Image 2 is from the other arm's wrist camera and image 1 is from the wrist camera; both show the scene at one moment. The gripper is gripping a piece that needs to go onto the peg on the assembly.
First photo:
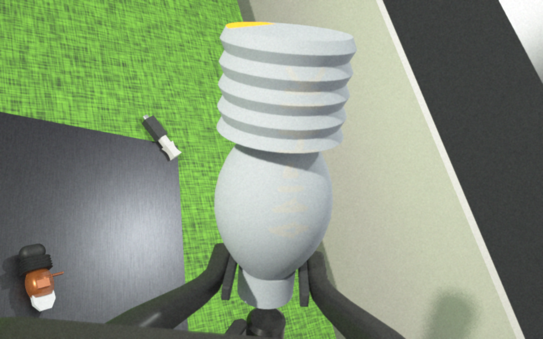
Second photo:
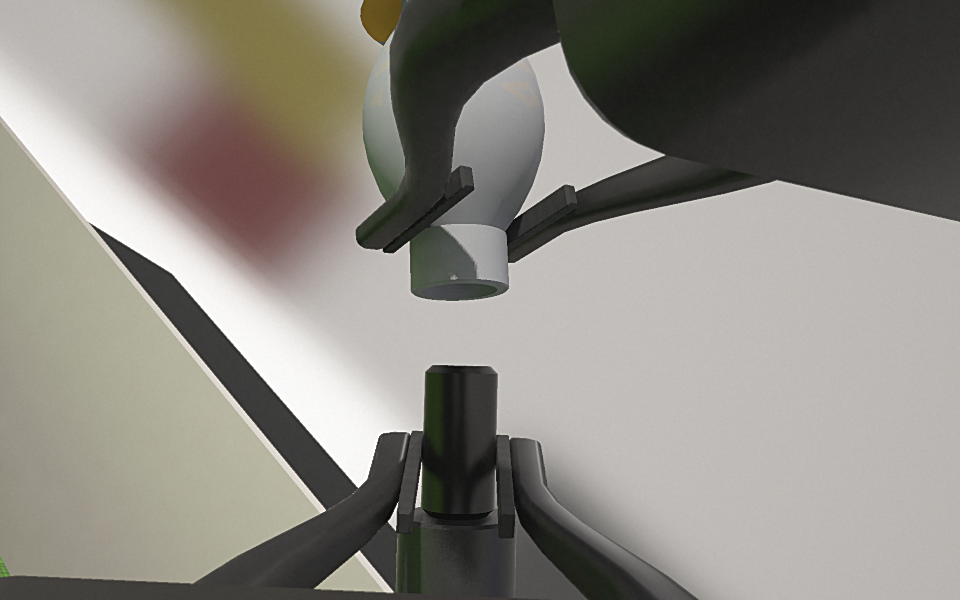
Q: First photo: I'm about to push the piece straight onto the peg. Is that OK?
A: Not yet. Tilt the piece's rear end 7.7° towards the camera, pivoting on its leading end. Move the piece 1.3 mm right and 0.8 mm away from the camera. Then guide it straight on.
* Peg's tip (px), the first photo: (266, 317)
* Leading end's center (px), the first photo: (264, 290)
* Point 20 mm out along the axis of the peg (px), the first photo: (270, 273)
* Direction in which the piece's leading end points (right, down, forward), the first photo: [-0.08, 0.91, 0.40]
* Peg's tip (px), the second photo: (461, 365)
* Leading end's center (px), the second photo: (460, 291)
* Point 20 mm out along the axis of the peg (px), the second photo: (464, 255)
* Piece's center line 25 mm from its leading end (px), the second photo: (455, 160)
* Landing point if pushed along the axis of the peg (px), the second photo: (458, 365)
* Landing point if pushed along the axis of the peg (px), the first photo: (262, 319)
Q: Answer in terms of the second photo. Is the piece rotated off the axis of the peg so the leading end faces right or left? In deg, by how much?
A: Right, 3.7°
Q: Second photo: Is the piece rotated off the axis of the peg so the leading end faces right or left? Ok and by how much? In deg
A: Right, 3.7°
